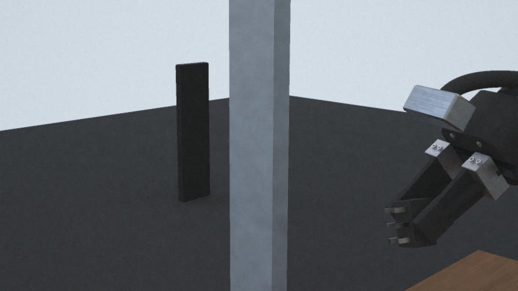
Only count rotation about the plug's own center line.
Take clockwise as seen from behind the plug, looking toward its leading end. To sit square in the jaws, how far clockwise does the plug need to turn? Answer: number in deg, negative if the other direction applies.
-18
